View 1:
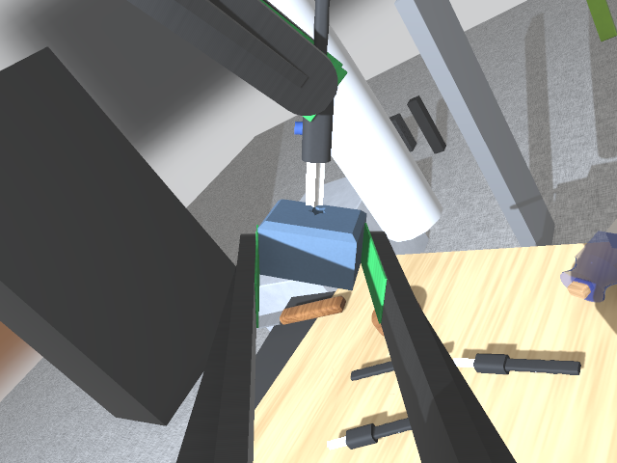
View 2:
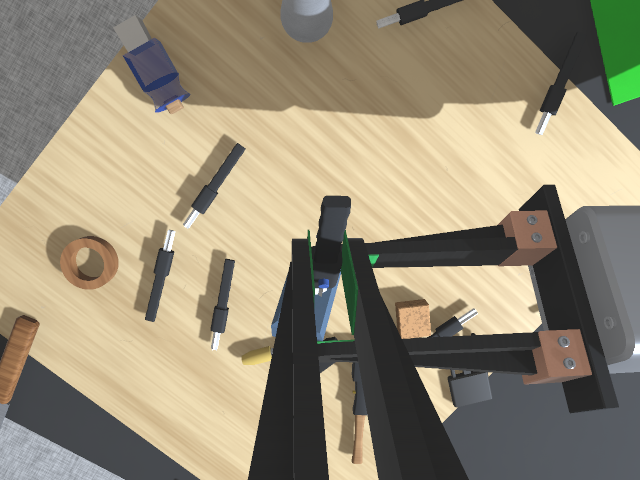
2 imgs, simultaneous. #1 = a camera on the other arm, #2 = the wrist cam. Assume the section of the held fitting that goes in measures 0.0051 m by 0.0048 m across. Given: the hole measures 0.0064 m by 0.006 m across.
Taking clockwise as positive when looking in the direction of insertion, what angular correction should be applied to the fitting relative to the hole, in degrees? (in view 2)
15°

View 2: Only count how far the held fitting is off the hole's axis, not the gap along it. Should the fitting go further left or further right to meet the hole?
left

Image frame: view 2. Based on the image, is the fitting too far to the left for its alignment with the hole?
No

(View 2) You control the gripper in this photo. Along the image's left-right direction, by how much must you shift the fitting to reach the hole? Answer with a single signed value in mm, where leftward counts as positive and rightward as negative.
+7.0 mm
